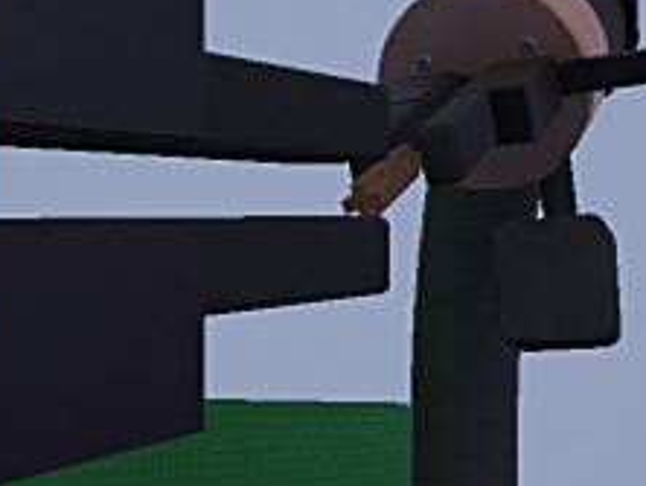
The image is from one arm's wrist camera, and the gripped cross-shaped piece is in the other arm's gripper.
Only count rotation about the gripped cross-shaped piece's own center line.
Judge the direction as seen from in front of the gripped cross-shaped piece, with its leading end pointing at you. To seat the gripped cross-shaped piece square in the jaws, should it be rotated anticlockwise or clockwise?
clockwise
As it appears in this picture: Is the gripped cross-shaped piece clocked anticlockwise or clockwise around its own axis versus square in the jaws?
anticlockwise
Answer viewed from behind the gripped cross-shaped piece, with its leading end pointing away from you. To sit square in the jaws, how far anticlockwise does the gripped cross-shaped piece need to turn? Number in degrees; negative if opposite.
9.1
